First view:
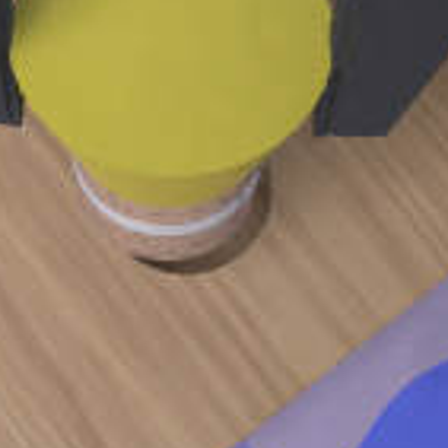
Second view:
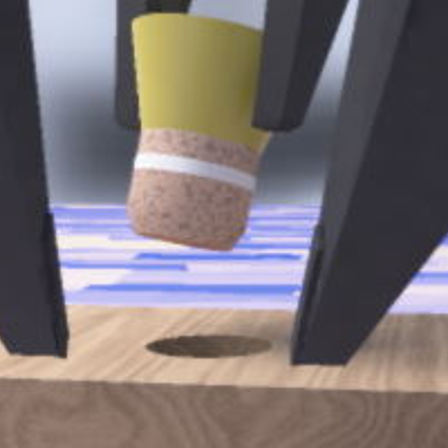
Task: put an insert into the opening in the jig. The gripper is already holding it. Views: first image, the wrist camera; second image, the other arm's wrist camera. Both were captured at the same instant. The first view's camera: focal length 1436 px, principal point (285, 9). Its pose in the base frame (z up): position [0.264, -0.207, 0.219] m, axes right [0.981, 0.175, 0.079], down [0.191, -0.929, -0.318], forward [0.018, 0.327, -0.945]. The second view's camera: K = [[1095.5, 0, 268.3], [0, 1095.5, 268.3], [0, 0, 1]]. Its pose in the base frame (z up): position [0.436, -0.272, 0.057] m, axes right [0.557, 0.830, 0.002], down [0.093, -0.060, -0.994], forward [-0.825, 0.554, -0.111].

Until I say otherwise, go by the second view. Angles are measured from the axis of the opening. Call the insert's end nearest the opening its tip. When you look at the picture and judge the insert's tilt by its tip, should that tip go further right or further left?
The tip should go further right.
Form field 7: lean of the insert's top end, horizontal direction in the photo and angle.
Right, 11°
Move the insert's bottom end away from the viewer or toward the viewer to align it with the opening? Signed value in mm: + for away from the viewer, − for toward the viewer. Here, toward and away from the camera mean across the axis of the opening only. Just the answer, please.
+1
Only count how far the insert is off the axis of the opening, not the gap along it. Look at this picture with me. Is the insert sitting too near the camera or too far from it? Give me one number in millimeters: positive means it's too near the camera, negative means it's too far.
+1 mm
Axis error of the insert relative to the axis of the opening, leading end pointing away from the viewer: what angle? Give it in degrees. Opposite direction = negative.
-9
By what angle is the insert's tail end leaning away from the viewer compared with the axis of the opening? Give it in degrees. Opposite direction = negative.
+9
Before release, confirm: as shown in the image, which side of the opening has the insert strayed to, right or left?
Left
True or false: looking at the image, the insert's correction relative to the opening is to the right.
True
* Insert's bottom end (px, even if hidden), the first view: (166, 189)
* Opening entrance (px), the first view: (186, 188)
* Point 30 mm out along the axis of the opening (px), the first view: (190, 138)
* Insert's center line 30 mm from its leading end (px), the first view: (171, 70)
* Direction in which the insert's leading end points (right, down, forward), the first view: [-0.09, 0.54, 0.84]
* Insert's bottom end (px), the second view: (182, 242)
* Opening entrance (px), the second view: (209, 345)
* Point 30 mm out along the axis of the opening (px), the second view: (208, 187)
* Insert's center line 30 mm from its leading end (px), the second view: (212, 86)
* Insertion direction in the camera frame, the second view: [0.00, 0.99, 0.11]
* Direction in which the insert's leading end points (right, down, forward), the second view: [-0.19, 0.98, -0.05]
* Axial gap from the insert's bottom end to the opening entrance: 20 mm
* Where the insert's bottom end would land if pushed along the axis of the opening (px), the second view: (182, 346)
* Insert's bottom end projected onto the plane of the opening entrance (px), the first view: (166, 218)
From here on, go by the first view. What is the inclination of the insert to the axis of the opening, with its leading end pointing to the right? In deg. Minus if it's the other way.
-1
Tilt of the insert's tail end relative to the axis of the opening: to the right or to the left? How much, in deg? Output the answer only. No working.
Right, 1 degree
